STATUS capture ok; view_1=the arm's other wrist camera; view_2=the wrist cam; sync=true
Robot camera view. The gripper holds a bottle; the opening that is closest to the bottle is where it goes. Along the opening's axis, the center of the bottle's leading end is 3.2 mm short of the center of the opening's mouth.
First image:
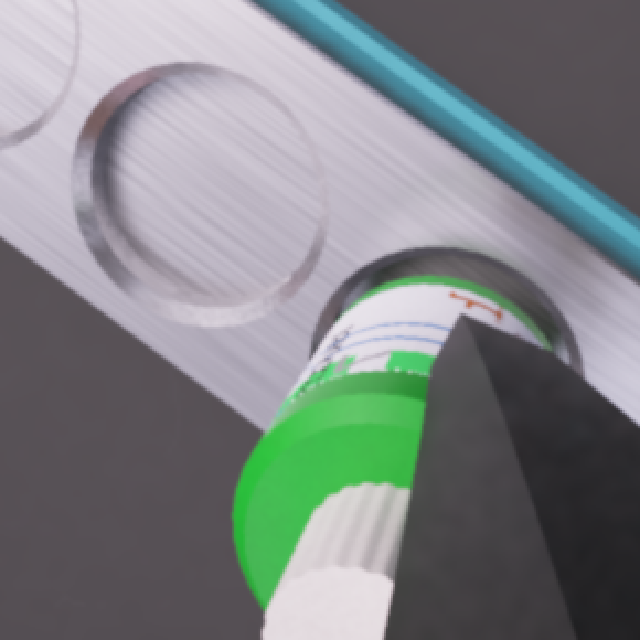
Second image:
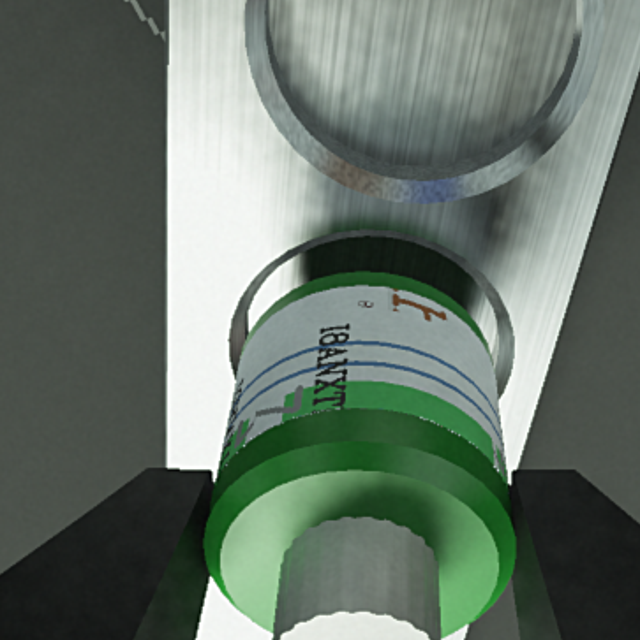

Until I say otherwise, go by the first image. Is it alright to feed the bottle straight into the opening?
Not yet. Shift the bottle 0.5 mm away from the viewer. Then guide it straight in.
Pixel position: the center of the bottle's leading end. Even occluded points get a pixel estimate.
[441, 387]
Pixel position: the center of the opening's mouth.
[443, 378]
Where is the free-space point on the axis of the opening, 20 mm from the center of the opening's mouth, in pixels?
[418, 460]
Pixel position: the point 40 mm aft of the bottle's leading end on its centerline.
[373, 594]
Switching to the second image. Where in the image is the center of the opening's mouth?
[371, 356]
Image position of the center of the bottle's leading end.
[367, 371]
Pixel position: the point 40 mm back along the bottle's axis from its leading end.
[358, 609]
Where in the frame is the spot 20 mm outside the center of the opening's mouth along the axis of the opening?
[368, 454]
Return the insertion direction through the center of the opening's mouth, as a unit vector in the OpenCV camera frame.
[0.00, -0.63, 0.78]
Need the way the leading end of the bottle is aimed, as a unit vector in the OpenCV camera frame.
[0.00, -0.64, 0.77]
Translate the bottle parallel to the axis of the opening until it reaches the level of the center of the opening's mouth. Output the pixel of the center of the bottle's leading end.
[367, 357]
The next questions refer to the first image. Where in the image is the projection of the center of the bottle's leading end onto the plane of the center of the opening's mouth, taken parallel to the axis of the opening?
[444, 375]
